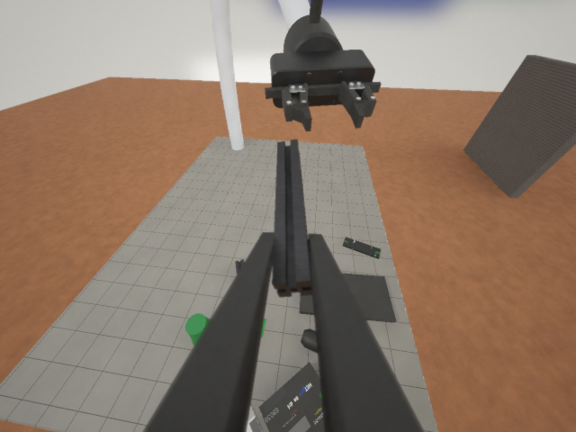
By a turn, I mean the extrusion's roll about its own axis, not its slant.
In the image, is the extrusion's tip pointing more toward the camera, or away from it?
Away
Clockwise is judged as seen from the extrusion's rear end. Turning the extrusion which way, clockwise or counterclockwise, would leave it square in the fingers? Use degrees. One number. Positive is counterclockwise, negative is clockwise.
-10
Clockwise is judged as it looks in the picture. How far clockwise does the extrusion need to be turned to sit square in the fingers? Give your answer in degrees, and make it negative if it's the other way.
10
